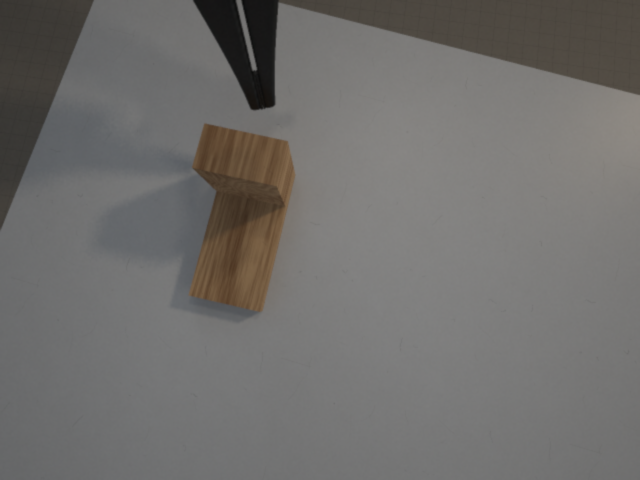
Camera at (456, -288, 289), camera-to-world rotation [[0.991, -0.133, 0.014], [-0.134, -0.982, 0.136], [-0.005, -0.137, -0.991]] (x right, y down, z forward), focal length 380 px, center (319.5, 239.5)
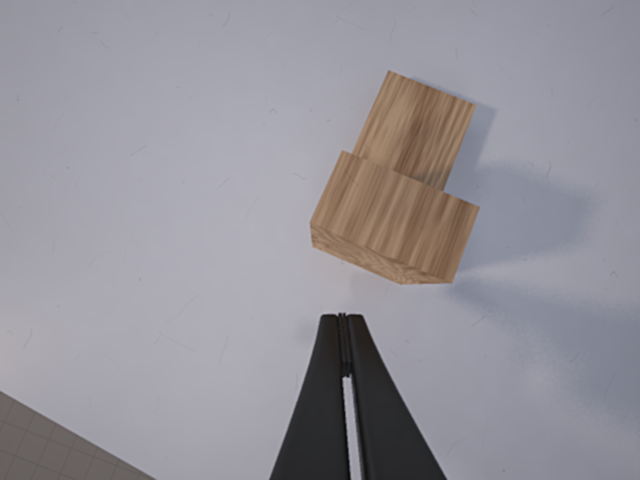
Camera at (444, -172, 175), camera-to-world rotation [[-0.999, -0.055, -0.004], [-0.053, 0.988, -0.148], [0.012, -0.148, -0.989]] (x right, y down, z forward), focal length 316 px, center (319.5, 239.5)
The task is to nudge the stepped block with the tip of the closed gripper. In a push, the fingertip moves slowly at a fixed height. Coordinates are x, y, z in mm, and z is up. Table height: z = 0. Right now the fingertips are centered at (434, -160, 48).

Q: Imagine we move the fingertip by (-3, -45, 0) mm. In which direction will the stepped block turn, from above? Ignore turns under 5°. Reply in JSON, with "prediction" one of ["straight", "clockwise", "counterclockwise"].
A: {"prediction": "clockwise"}

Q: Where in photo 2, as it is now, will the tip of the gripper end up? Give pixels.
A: (354, 209)

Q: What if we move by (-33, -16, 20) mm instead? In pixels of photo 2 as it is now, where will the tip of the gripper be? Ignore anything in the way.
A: (447, 283)

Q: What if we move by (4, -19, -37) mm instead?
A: (330, 275)
